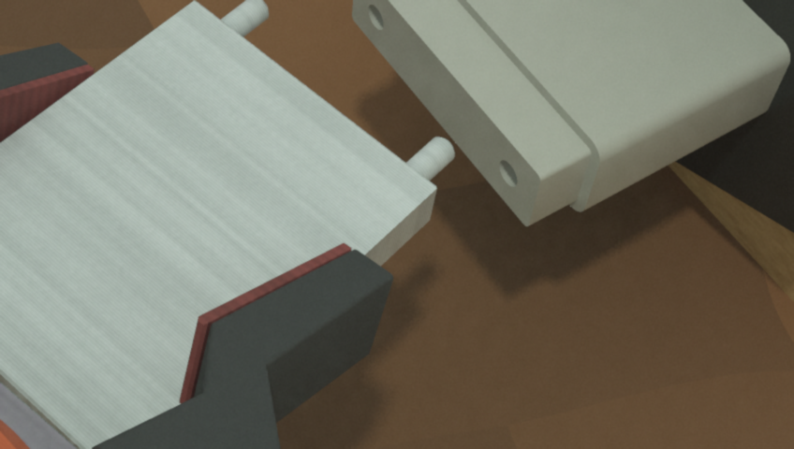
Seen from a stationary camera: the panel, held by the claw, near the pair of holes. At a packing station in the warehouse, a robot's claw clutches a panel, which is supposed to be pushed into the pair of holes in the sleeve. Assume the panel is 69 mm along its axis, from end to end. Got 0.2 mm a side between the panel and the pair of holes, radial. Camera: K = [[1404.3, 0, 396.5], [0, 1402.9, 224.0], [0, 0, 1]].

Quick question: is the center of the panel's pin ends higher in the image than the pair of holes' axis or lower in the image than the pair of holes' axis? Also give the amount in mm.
Higher, 8 mm
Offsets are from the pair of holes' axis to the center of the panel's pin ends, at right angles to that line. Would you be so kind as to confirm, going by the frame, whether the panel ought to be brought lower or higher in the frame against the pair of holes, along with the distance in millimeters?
Lower, 8 mm
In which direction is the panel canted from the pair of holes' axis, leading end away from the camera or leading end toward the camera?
Away
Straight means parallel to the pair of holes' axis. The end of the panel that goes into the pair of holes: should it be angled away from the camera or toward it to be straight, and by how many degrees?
Toward the camera, 8.2°
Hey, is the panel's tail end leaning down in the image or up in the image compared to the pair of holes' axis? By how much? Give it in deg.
Down, 12.9 deg
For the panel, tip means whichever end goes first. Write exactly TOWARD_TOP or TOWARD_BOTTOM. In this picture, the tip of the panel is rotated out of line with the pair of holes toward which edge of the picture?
TOWARD_TOP
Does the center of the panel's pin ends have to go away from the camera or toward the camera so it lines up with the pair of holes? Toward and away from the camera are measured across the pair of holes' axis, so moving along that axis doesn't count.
Away
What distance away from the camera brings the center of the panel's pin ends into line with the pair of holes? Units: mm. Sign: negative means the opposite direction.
9
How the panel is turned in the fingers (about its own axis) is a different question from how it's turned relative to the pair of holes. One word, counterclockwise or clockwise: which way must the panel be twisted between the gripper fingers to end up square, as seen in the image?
counterclockwise
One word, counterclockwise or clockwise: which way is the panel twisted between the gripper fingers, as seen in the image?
clockwise
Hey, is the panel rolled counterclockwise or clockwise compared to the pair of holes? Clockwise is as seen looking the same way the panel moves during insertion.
Clockwise
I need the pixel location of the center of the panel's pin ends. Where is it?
(351, 74)
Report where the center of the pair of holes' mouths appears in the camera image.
(439, 92)
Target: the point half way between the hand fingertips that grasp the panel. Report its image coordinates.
(205, 191)
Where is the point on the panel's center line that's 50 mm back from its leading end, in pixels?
(101, 281)
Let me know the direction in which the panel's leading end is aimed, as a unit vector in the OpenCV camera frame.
[0.65, -0.60, 0.46]
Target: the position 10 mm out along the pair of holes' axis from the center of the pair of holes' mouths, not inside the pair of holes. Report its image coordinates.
(387, 117)
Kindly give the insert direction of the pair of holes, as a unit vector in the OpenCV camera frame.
[0.83, -0.43, 0.36]
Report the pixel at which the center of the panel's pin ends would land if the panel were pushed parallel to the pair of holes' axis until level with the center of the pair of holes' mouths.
(439, 33)
